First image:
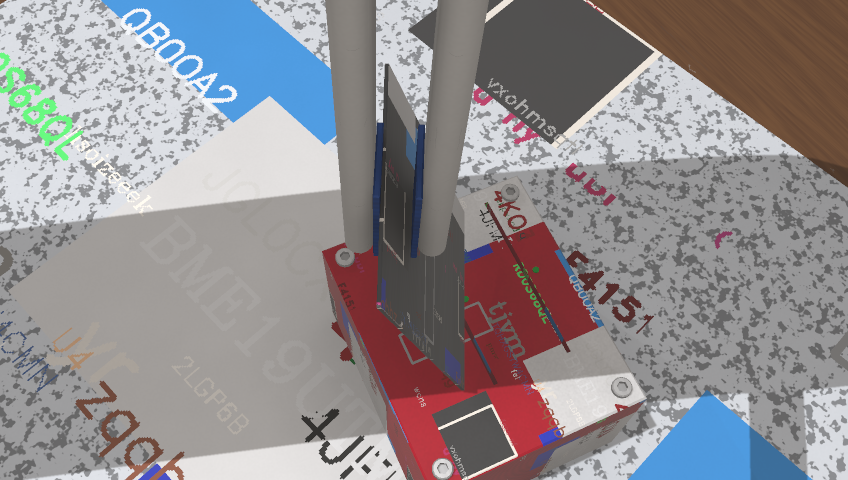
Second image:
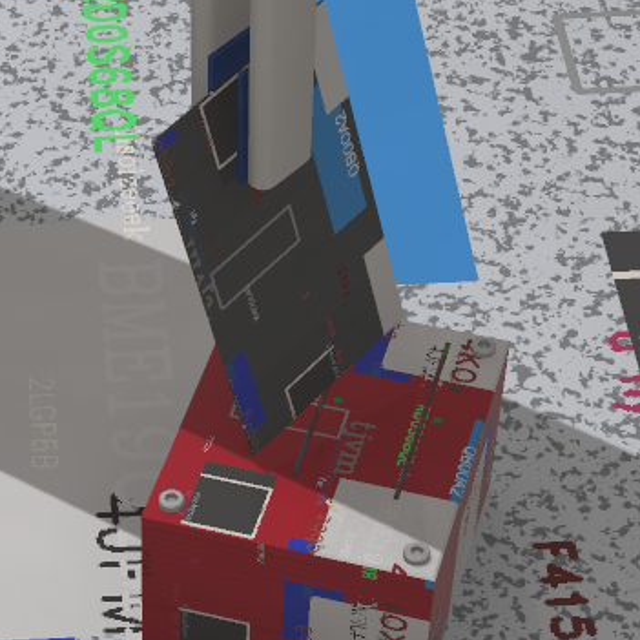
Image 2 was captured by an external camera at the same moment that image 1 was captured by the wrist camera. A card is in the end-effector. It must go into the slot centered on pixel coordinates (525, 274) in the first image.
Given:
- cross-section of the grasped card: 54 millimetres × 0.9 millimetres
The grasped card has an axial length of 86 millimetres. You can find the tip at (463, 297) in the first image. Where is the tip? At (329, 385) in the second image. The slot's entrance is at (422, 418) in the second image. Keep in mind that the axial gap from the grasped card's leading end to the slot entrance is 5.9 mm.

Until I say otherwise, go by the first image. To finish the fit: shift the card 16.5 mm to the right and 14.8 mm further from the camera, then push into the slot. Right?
No. Swing the card's rear end 13 degrees to the right and 10 degrees further from the camera, pivoting on its tip. Roll it 26 degrees anticlockwise, as seen from its rear end. Then make that move, and guide it straight in.
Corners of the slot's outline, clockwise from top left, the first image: (485, 206), (489, 204), (569, 348), (565, 349)
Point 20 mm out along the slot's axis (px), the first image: (534, 244)
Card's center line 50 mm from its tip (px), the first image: (423, 239)
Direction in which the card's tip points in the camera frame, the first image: [0.23, 0.34, 0.91]
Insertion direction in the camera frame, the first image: [-0.02, 0.46, 0.89]
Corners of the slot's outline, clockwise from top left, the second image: (445, 344), (450, 345), (399, 496), (394, 495)
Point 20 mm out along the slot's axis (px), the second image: (430, 354)
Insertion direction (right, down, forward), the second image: [0.02, 0.65, 0.76]
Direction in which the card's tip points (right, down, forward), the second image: [0.28, 0.69, 0.67]
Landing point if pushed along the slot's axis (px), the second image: (328, 403)
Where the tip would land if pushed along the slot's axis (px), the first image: (461, 305)
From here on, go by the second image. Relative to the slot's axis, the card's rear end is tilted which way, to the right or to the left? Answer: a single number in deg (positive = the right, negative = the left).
-16
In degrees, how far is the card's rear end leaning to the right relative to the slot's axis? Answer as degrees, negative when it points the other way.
-16
